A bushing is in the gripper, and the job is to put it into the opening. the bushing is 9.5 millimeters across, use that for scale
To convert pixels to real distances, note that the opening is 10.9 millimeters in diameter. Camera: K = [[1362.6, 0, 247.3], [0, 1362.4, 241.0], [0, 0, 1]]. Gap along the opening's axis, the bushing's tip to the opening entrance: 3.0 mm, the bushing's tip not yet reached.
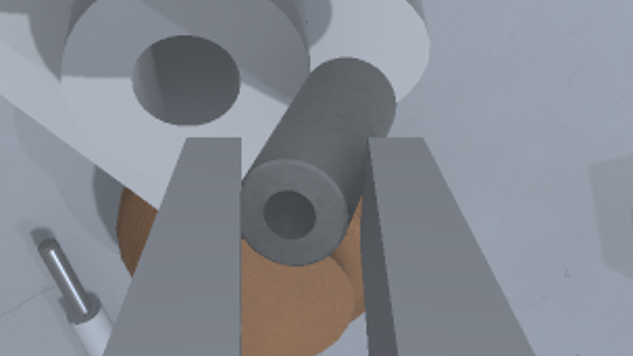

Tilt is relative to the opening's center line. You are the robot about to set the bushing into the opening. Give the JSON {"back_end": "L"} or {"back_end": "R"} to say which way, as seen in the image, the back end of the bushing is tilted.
{"back_end": "L"}

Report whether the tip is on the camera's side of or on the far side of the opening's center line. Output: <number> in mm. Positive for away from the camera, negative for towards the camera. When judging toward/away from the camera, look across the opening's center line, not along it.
1

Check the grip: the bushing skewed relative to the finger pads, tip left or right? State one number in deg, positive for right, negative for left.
14

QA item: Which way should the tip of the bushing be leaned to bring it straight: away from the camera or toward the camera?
The tip should be leaned 15° toward the camera.

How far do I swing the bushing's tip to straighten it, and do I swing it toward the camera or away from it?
15°, toward the camera
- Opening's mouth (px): [186, 82]
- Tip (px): [348, 103]
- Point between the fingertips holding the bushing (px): [302, 184]
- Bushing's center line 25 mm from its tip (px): [294, 206]
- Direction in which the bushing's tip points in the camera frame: [0.24, -0.42, 0.87]
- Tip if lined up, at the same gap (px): [185, 99]
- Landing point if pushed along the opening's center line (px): [346, 86]
